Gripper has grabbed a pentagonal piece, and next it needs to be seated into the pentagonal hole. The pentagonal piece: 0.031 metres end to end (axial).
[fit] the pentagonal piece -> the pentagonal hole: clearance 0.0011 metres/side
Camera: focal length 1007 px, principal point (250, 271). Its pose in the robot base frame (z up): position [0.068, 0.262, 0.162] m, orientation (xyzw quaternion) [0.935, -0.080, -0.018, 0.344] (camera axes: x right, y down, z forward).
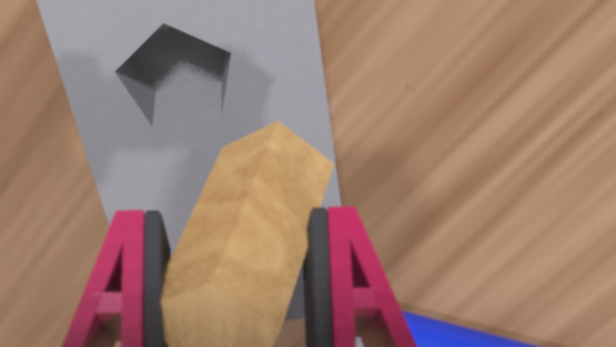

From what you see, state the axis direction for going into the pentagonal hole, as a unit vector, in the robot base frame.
[0.00, 0.00, -1.00]
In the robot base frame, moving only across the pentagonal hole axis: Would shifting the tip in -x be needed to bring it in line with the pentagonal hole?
Yes
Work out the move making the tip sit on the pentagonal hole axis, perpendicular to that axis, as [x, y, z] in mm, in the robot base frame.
[-14.3, 2.7, 0.0]
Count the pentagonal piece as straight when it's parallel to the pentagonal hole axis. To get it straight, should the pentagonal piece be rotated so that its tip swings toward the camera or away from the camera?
Away from the camera
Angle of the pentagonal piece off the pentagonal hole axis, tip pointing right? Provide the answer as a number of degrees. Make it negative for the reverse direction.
16
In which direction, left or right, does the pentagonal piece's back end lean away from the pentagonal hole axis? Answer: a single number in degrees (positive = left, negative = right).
16
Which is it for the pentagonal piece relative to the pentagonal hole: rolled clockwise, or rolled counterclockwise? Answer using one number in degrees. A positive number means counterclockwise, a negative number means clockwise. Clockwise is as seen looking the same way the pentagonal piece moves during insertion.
-9
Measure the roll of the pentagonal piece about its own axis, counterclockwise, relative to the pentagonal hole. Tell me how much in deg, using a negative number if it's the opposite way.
-9
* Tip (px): (277, 170)
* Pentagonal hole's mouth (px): (176, 79)
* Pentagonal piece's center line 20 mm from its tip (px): (239, 267)
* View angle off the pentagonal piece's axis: 39°
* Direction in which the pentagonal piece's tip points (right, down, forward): [0.25, -0.66, 0.70]
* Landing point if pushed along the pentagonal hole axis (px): (270, 79)
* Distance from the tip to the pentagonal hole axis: 14.5 mm
